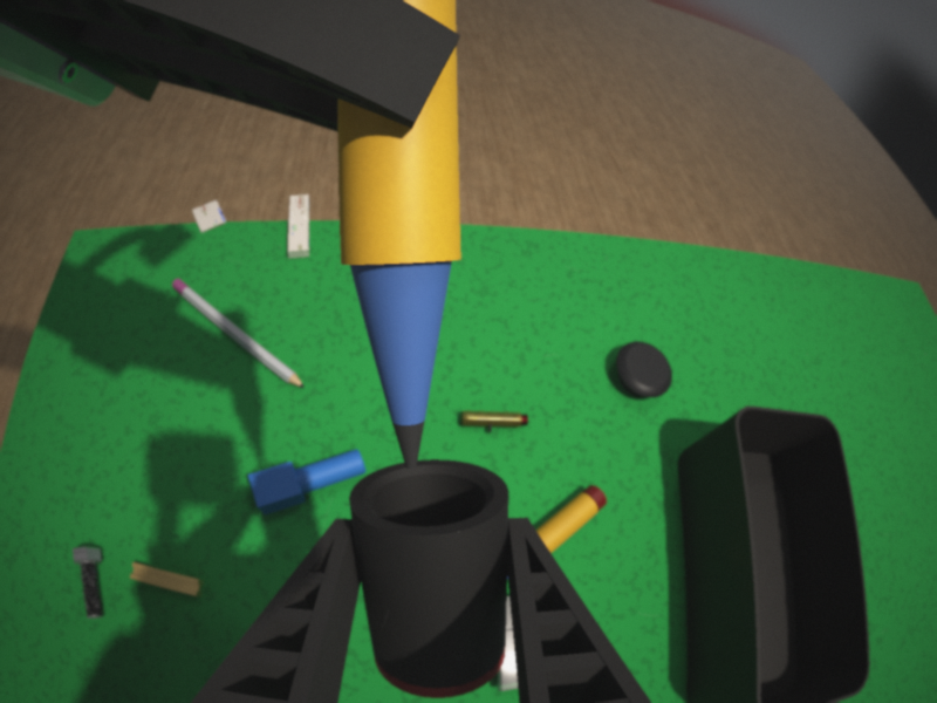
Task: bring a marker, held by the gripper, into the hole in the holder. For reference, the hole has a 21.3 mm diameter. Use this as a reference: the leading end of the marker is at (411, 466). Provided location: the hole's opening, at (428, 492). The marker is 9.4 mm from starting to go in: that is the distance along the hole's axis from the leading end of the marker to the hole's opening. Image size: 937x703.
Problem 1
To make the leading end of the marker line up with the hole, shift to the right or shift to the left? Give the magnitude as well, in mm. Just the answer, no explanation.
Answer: right, 2.7 mm

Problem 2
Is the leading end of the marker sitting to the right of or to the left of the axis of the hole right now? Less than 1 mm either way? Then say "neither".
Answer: left

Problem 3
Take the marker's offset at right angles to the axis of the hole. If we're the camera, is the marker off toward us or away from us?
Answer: toward us

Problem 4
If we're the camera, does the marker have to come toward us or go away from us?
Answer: away from us
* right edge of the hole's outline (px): (485, 488)
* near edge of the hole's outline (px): (431, 522)
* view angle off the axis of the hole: 62 degrees
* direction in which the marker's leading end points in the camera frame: [0.02, 0.98, 0.21]
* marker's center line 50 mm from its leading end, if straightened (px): (398, 145)
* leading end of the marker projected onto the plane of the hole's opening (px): (414, 516)
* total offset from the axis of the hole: 8.8 mm
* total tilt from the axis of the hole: 0 degrees
